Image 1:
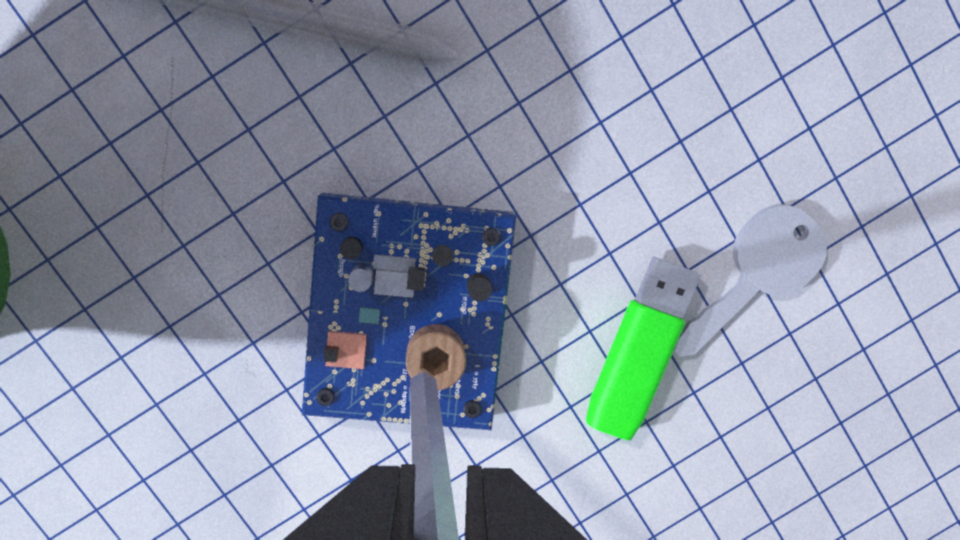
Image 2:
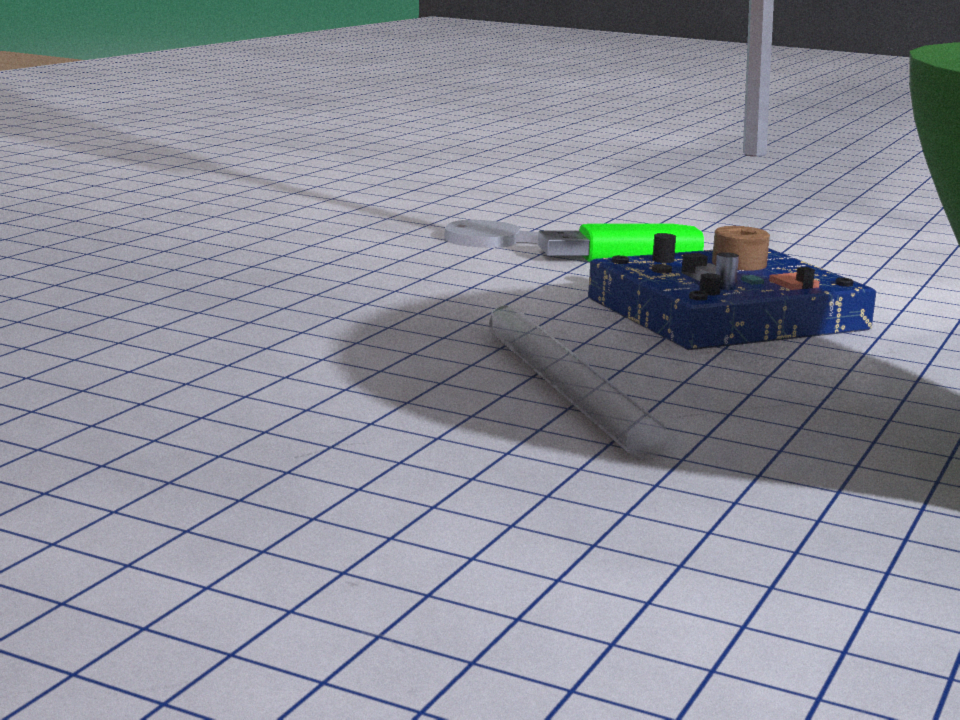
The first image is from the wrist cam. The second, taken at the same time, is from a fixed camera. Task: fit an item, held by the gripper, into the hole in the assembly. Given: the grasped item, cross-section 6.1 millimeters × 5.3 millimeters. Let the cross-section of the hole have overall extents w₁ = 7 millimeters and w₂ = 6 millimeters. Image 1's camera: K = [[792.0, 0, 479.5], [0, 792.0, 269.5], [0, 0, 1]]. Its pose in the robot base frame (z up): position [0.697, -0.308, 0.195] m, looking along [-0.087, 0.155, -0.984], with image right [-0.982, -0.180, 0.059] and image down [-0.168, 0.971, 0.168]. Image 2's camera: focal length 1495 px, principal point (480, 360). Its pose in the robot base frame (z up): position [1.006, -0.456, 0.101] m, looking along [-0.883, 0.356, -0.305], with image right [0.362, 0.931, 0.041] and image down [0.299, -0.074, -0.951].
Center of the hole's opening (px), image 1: (435, 362)
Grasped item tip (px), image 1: (422, 385)
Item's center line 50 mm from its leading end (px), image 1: (430, 482)
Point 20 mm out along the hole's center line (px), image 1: (436, 389)
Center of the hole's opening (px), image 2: (742, 231)
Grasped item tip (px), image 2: (754, 154)
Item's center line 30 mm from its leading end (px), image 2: (760, 30)
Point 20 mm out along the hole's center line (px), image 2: (749, 152)
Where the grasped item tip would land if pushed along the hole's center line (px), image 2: (746, 234)
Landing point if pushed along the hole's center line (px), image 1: (423, 358)
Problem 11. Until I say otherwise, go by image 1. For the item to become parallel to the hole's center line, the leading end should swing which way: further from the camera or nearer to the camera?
Nearer
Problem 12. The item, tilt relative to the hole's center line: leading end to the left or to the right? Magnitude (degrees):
Left, 2°
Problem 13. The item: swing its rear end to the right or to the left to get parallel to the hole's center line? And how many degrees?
Left, 2°
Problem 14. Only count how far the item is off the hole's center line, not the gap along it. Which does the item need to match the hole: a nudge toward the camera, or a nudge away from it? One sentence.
It needs a nudge away from the camera.
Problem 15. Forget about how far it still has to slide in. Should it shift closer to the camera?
No
